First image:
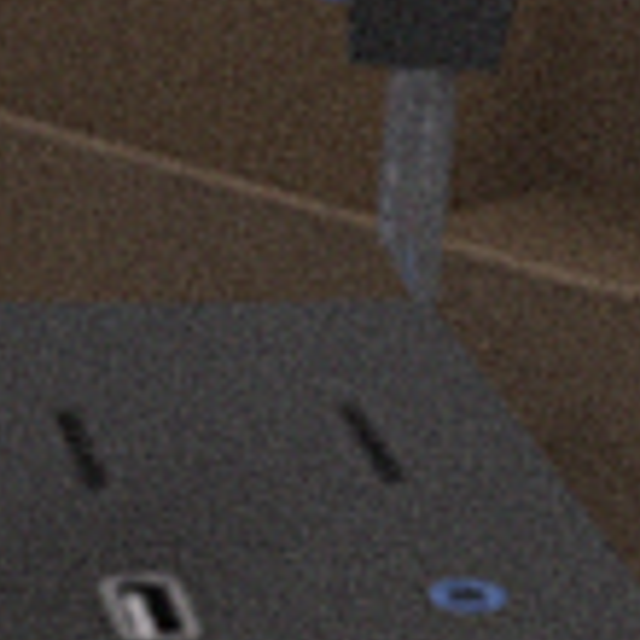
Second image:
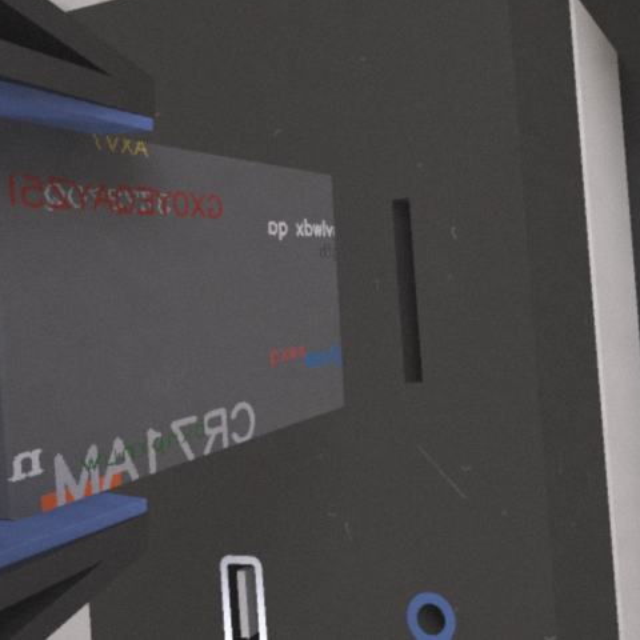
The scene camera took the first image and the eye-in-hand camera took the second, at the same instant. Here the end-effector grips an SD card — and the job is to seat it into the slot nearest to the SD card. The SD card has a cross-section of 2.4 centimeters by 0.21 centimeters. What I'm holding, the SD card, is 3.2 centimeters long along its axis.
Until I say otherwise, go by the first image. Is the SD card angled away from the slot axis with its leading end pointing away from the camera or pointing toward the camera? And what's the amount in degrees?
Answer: away, 2°
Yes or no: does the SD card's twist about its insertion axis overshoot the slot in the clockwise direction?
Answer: Yes
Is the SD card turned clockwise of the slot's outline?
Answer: Yes.
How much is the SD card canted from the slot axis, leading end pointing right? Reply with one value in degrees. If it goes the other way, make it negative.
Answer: -1
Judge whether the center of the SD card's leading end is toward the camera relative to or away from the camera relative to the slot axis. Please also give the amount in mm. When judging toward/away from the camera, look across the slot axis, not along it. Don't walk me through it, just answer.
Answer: away, 0.7 mm
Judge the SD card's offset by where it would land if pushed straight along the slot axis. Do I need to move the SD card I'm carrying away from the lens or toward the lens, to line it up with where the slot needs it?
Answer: I need to move it toward the lens.
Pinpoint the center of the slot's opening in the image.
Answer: (370, 441)
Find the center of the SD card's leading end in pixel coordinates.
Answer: (405, 268)
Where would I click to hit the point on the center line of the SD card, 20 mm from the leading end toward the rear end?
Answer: (421, 85)
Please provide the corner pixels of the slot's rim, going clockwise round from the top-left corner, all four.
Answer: (333, 403), (357, 402), (408, 481), (382, 482)
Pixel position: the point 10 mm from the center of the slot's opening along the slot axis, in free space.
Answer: (376, 351)
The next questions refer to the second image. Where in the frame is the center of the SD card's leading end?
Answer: (330, 291)
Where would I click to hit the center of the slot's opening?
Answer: (407, 290)
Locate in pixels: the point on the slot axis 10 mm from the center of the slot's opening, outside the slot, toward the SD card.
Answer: (362, 292)
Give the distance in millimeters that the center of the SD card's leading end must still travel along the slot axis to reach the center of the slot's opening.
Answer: 19.2 mm
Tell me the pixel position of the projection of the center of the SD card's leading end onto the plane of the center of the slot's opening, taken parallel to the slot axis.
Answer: (423, 288)
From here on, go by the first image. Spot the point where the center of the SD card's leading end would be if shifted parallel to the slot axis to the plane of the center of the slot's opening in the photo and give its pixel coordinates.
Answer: (392, 440)
